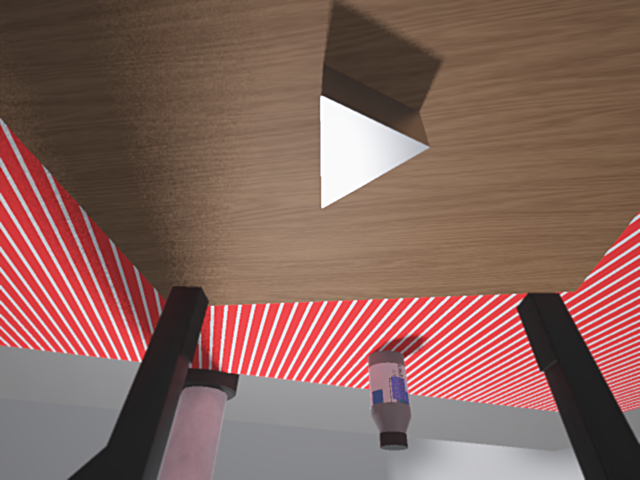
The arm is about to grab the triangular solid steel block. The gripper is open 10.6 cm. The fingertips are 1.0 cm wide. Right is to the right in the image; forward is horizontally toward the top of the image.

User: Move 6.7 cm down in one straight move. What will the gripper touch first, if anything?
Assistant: Nothing

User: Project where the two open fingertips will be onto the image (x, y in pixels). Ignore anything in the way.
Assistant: (241, 169) and (470, 171)

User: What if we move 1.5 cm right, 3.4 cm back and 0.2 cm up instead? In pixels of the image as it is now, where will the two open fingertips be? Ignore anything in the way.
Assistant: (260, 343) and (522, 350)

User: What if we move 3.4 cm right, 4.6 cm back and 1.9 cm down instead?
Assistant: (309, 312) and (536, 316)

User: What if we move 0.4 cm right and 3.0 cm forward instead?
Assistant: (193, 237) and (588, 242)

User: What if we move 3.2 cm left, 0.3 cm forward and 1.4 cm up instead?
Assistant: (91, 324) and (436, 331)

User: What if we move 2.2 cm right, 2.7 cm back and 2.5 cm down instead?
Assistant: (284, 278) and (526, 282)

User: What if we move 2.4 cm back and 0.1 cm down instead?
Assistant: (221, 324) and (493, 330)
